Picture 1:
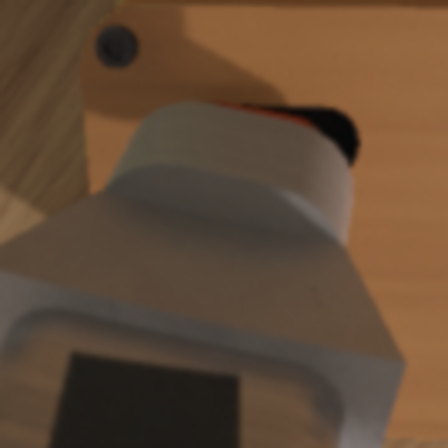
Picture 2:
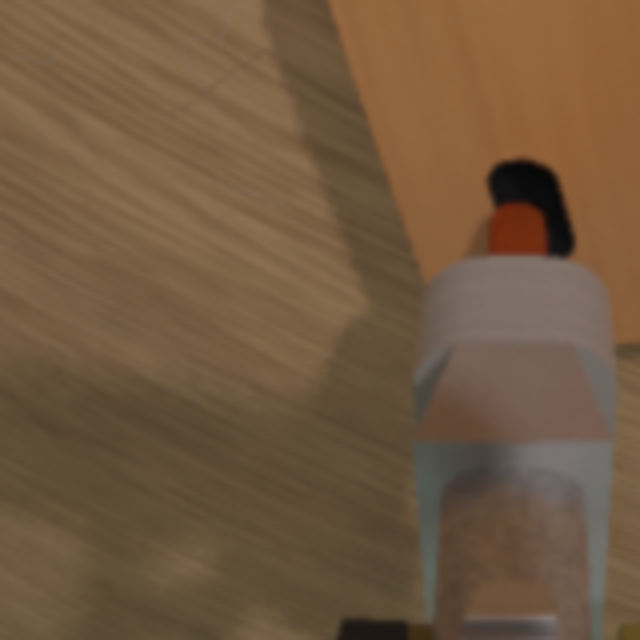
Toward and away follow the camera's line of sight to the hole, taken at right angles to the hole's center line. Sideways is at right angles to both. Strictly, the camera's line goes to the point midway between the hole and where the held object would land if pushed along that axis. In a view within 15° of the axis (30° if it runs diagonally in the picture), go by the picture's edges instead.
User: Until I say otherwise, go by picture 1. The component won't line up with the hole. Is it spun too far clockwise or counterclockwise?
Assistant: It's spun 12° too far clockwise.
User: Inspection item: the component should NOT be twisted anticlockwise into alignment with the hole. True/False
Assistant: False
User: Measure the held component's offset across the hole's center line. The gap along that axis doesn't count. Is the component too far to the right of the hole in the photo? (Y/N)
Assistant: N
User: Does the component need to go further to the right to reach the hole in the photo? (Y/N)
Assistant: Y
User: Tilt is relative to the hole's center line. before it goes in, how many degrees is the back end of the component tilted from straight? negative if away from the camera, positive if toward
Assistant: -7°
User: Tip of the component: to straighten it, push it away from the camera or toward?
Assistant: Away
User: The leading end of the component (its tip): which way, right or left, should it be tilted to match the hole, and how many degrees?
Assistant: Right, 4°
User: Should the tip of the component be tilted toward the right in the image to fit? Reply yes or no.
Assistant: yes
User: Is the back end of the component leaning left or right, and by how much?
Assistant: Right, 4°
